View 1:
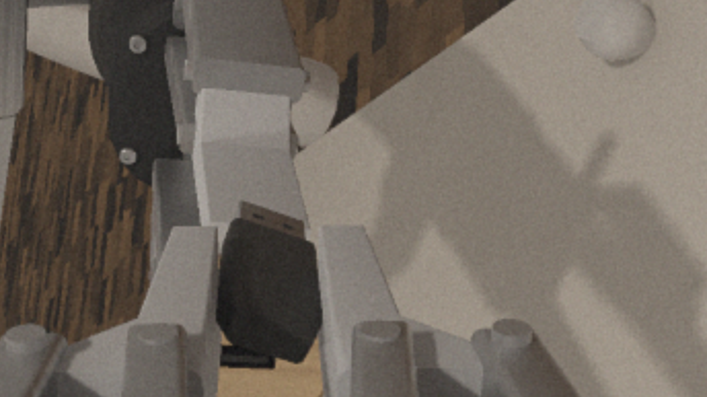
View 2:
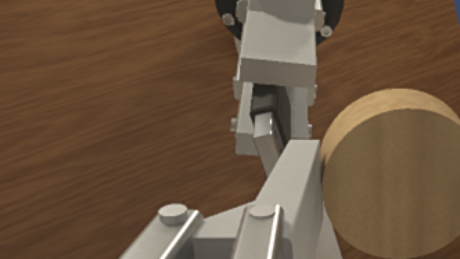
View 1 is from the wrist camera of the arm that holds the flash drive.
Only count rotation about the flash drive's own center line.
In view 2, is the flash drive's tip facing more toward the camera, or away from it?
toward
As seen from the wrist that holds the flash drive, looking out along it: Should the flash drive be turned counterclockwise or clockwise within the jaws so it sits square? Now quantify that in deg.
20 degrees counterclockwise
